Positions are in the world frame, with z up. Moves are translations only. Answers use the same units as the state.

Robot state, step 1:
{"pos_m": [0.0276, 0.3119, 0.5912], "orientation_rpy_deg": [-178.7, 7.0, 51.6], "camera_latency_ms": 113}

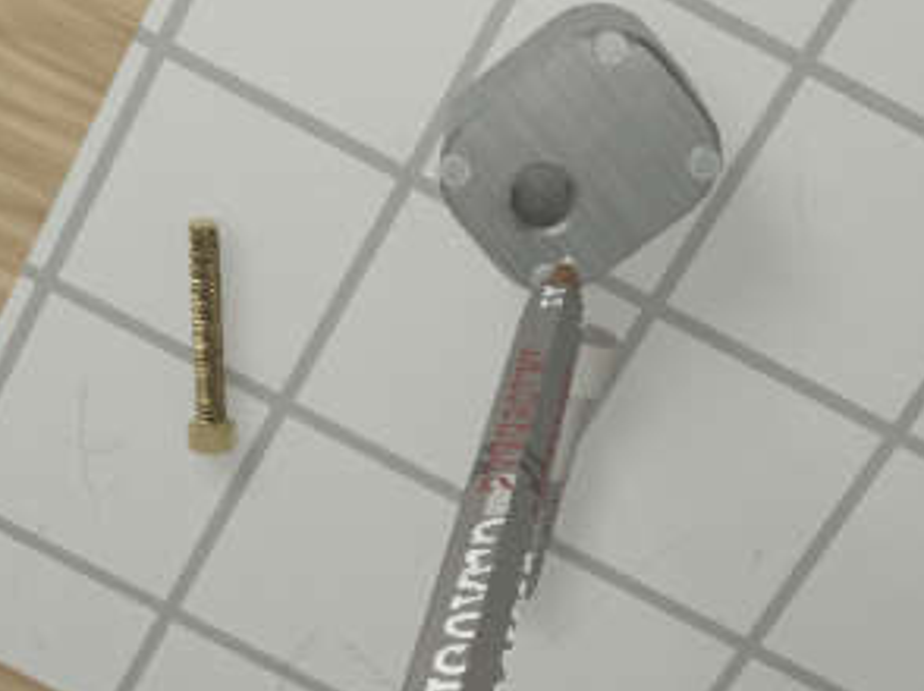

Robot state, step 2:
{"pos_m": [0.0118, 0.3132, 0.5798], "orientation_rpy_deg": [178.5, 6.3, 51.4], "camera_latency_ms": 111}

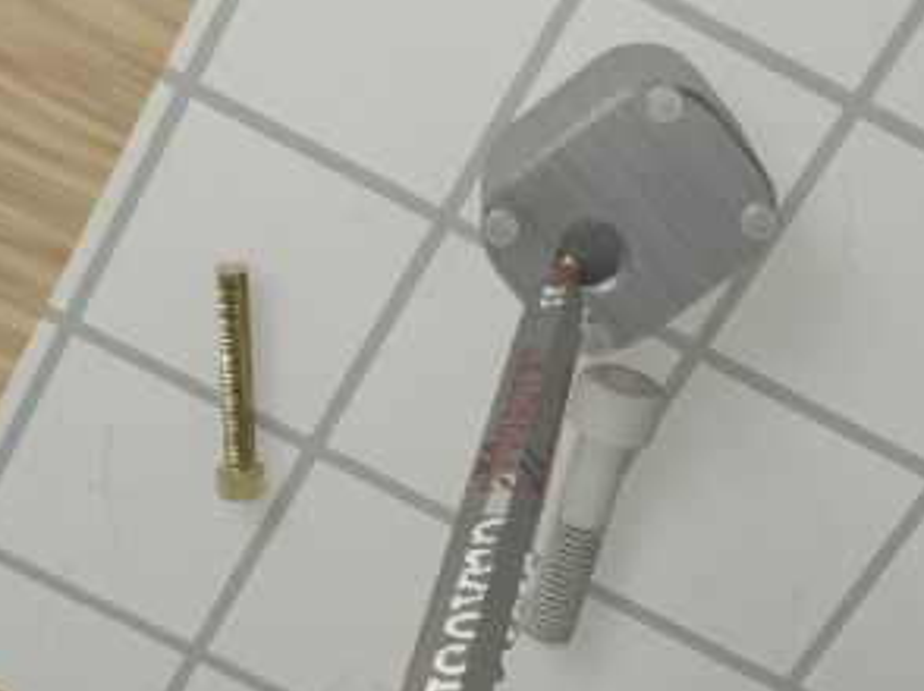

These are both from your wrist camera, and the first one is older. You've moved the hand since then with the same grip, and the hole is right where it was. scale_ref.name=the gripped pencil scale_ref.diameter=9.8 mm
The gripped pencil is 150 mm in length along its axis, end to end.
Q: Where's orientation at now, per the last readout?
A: [178.5, 6.3, 51.4]
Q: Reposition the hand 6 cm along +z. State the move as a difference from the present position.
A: [0.0000, 0.0000, 0.0600]
